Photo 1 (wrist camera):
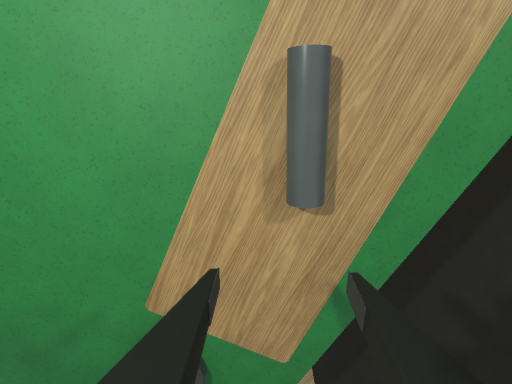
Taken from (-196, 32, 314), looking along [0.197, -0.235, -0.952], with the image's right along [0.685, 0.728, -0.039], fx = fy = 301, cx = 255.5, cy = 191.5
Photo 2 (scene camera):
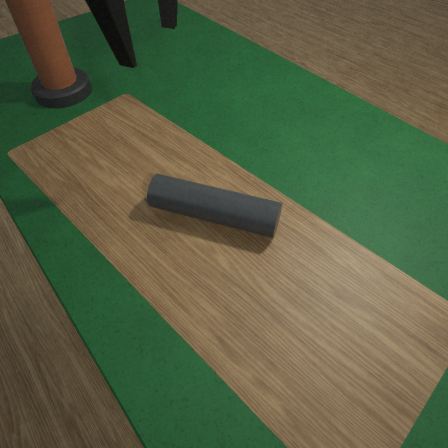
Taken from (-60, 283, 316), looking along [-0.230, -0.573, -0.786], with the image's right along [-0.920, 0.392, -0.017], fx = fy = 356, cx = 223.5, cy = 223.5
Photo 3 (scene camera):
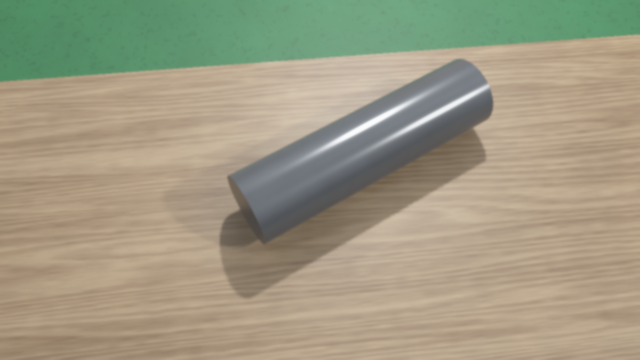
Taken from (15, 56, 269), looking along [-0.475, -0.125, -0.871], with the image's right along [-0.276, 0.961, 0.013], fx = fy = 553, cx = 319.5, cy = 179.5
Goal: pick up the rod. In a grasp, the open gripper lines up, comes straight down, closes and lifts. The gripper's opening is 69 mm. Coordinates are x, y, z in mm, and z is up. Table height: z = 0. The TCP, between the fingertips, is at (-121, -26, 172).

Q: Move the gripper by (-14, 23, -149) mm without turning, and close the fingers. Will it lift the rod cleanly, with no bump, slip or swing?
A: No

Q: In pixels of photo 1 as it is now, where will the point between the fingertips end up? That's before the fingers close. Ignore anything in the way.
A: (283, 169)

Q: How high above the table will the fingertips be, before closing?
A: 24 mm

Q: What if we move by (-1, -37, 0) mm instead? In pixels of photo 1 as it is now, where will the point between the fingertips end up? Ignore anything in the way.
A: (233, 316)

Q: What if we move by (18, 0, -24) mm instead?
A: (300, 276)

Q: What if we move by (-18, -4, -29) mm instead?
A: (256, 238)

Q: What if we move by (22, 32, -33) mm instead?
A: (341, 242)
